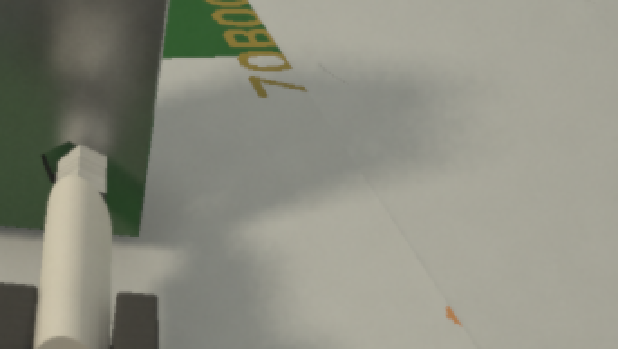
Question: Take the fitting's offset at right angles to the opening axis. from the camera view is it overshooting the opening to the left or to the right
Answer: to the right
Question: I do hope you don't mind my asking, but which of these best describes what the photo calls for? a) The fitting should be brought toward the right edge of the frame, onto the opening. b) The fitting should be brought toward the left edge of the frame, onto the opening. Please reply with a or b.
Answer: b
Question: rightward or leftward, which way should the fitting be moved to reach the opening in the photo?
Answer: leftward
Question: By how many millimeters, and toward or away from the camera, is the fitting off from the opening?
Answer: 0.9 mm toward the camera.
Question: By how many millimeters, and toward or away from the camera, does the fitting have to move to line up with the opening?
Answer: 0.9 mm away from the camera.
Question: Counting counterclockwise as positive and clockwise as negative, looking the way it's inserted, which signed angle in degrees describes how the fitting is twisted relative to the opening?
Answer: 11°
